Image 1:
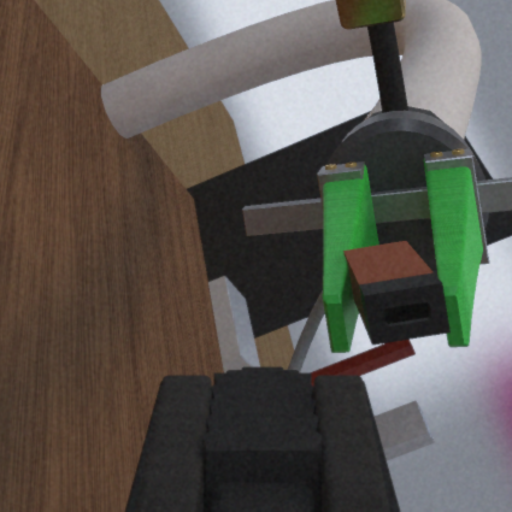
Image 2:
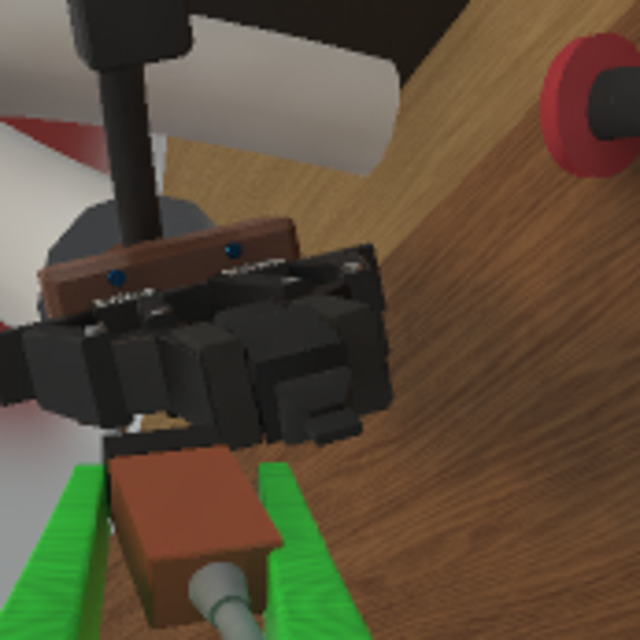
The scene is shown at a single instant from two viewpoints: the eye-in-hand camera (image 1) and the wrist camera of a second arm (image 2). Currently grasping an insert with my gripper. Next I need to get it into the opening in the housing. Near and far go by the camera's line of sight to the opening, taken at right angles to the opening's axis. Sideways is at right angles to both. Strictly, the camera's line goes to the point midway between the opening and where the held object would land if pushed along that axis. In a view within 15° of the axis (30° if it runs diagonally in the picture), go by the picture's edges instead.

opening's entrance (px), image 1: [407, 314]
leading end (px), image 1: [262, 372]
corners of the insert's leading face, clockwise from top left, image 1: [242, 367], [282, 367], [282, 377], [242, 377]
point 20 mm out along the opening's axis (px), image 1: [432, 355]
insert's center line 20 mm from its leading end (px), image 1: [262, 427]
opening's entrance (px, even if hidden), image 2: [158, 462]
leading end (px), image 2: [340, 435]
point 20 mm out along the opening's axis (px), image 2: [133, 408]
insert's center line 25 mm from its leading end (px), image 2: [293, 377]
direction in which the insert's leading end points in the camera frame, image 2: [0.29, 0.34, -0.90]
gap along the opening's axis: 8 mm
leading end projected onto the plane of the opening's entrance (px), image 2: [358, 457]
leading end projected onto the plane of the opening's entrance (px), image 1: [262, 354]

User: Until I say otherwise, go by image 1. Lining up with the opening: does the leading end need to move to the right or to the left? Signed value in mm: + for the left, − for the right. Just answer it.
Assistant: -33

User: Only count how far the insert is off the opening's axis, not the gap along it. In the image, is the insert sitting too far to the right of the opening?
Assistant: No

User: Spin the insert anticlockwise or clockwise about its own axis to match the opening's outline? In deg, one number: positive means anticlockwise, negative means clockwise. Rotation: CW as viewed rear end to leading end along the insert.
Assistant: 9

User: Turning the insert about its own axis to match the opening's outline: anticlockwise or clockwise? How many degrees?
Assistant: 9° anticlockwise

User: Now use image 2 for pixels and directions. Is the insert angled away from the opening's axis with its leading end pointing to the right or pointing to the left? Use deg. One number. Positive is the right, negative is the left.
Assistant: 0

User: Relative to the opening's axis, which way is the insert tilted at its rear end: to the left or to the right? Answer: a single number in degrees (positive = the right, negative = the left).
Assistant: 0
